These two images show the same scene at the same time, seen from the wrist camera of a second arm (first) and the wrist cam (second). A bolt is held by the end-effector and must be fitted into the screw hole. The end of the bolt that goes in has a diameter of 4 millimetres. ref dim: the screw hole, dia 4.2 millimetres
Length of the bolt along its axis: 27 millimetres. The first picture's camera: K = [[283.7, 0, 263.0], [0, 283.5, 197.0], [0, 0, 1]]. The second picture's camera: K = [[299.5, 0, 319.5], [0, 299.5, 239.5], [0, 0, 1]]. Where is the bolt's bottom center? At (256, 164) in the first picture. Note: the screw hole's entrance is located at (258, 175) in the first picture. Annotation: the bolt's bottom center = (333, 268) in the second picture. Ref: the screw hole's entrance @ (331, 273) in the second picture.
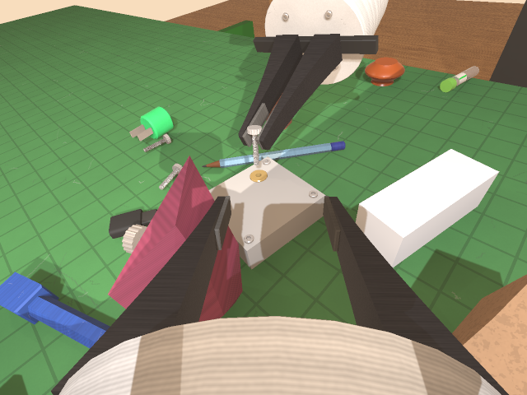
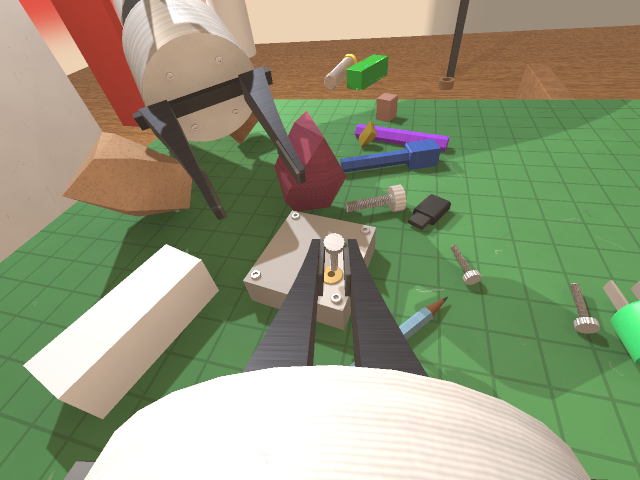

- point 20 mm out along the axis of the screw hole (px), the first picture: (255, 152)
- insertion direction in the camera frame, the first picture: [0.11, 0.70, 0.70]
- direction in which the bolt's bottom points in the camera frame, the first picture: [0.04, 0.84, 0.53]
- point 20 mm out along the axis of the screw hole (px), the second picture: (328, 249)
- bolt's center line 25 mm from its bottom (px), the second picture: (334, 243)
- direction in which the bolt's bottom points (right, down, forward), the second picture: [0.04, 0.53, 0.85]
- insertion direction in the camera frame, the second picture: [0.10, 0.70, 0.71]
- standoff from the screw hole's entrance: 0.0076 m
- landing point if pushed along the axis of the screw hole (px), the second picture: (334, 277)
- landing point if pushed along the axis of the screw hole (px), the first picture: (257, 172)
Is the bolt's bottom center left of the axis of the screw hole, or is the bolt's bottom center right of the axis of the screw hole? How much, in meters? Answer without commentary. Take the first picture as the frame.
left, 0.0002 m
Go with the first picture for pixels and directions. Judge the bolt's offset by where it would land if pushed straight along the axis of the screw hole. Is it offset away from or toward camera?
Away
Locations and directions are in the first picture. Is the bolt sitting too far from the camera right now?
Yes
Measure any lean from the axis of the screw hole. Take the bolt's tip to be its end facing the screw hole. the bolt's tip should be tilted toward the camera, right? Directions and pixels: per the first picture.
no
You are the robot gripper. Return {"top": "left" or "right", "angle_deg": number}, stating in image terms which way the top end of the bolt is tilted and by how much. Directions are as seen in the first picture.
{"top": "right", "angle_deg": 5}
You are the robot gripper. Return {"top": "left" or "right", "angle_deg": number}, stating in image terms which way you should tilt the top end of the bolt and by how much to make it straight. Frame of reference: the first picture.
{"top": "left", "angle_deg": 5}
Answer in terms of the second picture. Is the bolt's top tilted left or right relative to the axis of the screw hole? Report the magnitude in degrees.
right, 2°
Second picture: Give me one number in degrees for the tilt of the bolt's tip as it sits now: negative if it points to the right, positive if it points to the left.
+2°
